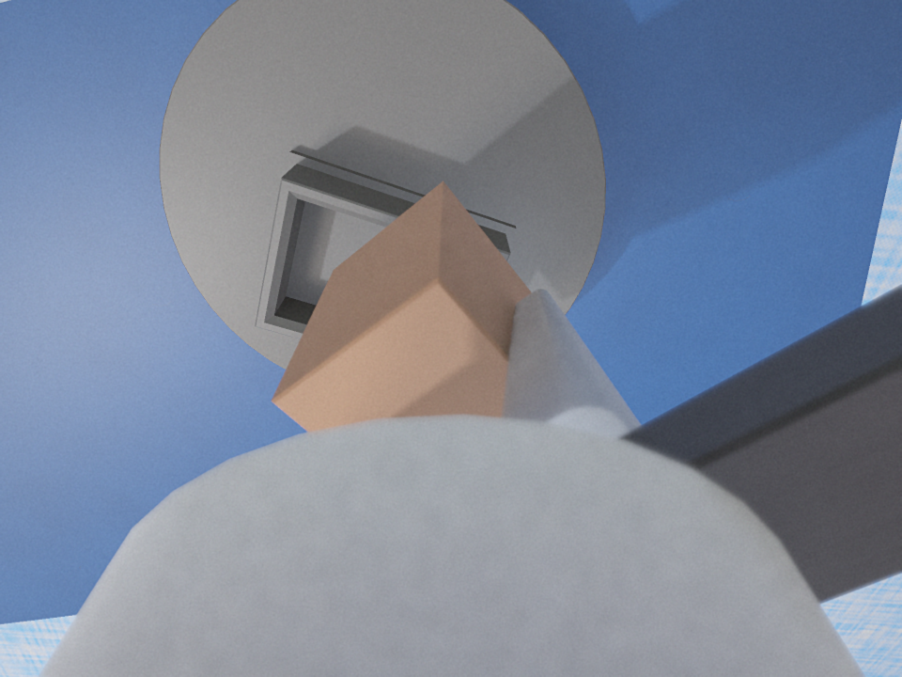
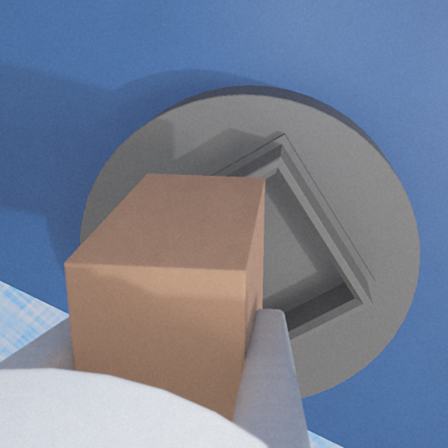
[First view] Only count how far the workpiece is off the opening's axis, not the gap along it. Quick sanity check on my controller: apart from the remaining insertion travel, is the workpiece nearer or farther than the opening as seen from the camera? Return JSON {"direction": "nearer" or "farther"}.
{"direction": "nearer"}
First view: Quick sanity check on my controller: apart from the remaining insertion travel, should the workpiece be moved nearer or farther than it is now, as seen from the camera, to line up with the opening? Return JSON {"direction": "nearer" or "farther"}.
{"direction": "farther"}
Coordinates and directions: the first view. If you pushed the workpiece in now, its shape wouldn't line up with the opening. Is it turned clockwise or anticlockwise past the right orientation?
It's turned clockwise past it.
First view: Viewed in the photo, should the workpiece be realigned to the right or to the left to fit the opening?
Left
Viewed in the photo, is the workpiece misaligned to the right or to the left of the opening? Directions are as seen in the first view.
Right
